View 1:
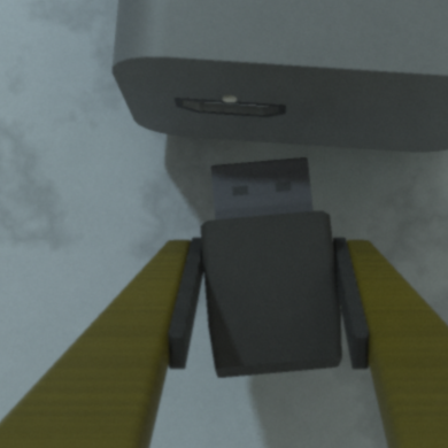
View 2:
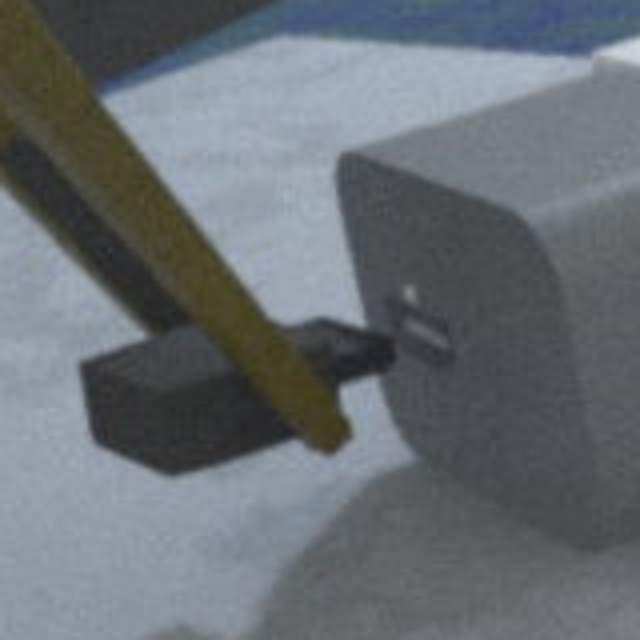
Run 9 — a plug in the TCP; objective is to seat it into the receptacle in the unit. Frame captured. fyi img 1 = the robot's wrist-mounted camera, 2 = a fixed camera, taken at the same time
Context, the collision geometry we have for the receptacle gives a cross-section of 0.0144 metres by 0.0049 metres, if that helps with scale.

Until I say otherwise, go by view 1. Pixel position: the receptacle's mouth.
(230, 108)

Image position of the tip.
(259, 165)

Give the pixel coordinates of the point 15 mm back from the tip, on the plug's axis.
(268, 264)

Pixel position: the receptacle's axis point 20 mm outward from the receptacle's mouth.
(220, 238)

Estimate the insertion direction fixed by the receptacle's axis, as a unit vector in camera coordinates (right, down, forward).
[0.07, -0.99, 0.14]

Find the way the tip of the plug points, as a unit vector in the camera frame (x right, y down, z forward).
[-0.09, -0.97, 0.24]

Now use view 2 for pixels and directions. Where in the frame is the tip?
(361, 344)

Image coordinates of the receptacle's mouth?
(420, 336)

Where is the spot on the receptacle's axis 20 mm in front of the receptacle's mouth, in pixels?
(266, 393)

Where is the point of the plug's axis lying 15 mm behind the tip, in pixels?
(247, 380)

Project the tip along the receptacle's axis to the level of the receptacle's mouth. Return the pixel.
(434, 317)

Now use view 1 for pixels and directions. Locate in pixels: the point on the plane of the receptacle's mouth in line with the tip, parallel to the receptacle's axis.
(263, 103)

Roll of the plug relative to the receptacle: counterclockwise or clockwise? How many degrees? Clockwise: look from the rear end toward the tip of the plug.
0.0°

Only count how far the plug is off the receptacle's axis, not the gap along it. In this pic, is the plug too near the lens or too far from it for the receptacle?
Too near

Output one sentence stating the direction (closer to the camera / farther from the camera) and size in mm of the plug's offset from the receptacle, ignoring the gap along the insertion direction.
The plug is 4 mm closer to the camera.

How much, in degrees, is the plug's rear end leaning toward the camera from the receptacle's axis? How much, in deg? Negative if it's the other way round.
6.5

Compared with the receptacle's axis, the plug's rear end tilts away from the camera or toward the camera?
Toward

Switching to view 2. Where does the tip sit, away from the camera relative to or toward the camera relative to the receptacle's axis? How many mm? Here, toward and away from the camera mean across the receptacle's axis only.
6 mm toward

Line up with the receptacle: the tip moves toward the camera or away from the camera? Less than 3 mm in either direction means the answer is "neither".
Away

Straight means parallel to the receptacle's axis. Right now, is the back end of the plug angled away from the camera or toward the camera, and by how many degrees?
Toward the camera, 10.8 degrees

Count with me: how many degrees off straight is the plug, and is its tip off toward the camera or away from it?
10.8 degrees, away from the camera.
